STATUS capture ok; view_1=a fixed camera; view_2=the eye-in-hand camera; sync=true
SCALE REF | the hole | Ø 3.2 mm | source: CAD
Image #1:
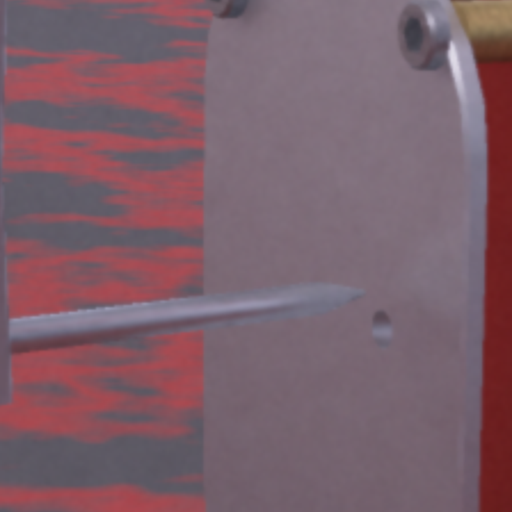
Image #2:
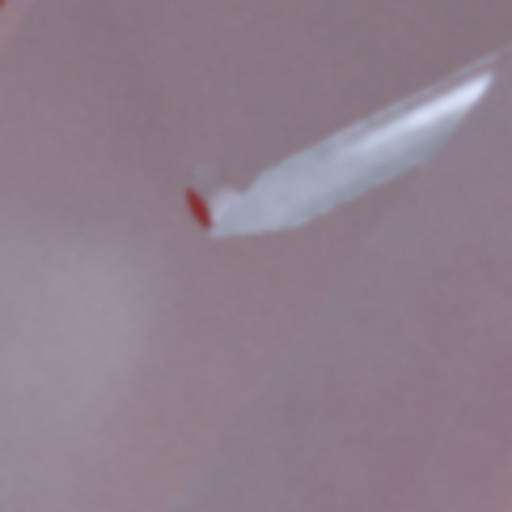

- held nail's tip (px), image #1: (364, 292)
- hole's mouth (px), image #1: (382, 329)
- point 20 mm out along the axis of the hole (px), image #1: (165, 350)
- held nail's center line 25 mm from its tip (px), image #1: (81, 328)
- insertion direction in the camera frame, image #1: [0.80, -0.15, 0.58]
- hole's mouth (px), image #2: (214, 201)
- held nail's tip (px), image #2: (212, 233)
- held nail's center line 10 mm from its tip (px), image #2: (385, 145)
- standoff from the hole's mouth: 2 mm
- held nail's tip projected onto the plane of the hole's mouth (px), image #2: (183, 249)
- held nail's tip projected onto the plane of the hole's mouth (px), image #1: (384, 290)
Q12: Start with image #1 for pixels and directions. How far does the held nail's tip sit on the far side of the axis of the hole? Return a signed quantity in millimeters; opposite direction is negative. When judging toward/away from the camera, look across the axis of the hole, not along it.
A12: -1
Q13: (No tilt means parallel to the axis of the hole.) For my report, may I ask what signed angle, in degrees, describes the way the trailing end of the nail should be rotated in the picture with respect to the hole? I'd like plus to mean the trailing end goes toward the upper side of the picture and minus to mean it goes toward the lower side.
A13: +2°
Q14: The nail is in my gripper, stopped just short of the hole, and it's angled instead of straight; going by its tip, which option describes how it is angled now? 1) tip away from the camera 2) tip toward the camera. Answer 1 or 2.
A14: 2
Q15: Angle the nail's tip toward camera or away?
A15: away
